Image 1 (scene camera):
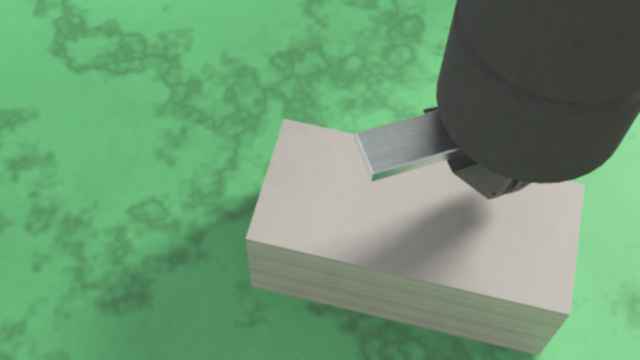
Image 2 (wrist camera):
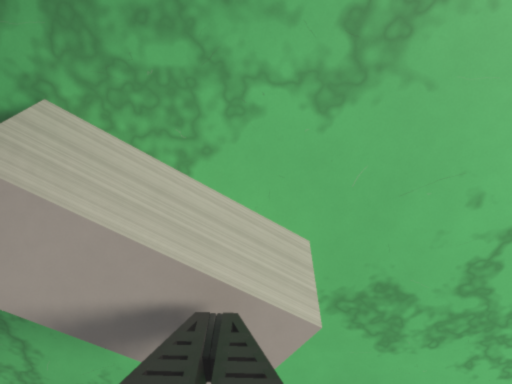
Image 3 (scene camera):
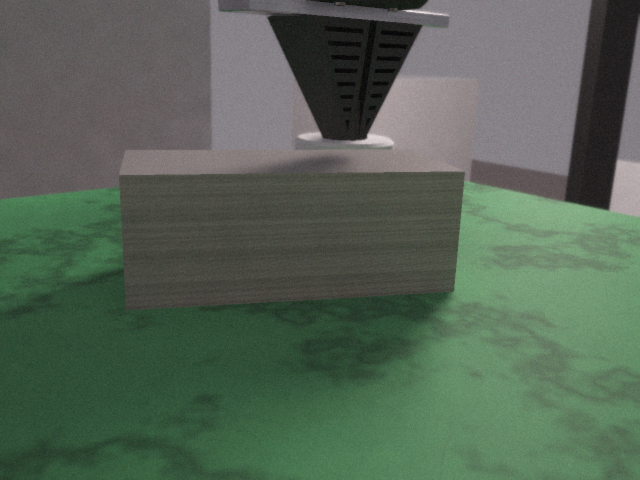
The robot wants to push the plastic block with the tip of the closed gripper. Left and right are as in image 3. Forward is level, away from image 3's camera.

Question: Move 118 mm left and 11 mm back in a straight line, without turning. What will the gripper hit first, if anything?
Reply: Nothing
